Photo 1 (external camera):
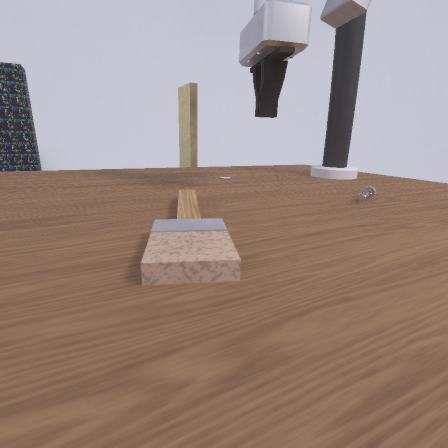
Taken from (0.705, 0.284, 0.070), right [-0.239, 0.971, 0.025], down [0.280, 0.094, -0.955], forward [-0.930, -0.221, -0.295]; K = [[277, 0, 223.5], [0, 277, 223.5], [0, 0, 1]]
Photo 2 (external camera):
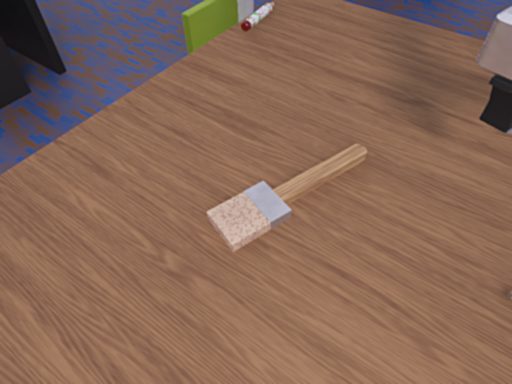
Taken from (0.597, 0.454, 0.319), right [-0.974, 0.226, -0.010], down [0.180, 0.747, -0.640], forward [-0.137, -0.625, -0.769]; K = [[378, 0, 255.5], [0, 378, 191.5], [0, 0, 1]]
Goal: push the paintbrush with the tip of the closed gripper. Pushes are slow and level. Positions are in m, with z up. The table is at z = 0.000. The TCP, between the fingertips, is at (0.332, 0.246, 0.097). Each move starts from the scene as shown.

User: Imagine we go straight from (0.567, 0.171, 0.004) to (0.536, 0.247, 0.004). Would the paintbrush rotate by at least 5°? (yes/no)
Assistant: yes

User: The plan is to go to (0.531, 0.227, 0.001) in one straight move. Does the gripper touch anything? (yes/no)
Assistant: yes

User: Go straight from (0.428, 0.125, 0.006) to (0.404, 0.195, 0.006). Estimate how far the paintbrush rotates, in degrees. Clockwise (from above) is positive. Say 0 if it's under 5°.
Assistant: 19

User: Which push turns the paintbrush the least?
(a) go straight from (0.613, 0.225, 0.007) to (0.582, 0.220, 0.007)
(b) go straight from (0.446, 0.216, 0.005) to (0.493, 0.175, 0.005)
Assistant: (a)

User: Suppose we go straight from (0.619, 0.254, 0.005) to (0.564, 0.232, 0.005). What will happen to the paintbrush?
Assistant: It slides along with almost no turn.

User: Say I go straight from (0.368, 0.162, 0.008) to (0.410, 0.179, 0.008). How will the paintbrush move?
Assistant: It slides along with almost no turn.

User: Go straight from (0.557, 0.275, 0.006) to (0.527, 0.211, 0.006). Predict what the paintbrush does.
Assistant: It slides, and turns clockwise by about 20° (seen from above).

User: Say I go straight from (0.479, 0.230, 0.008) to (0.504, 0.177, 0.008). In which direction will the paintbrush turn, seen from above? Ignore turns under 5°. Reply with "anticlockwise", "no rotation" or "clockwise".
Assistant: anticlockwise

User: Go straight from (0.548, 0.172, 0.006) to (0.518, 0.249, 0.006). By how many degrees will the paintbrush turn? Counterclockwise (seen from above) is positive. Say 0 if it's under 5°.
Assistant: 32
